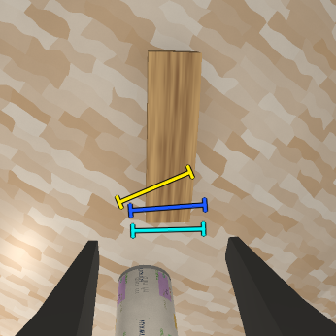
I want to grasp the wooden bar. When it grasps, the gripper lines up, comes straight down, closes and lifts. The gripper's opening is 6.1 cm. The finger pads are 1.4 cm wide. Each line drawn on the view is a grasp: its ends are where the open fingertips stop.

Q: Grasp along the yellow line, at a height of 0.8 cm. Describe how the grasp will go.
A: A finger hits the wooden bar on the way in.
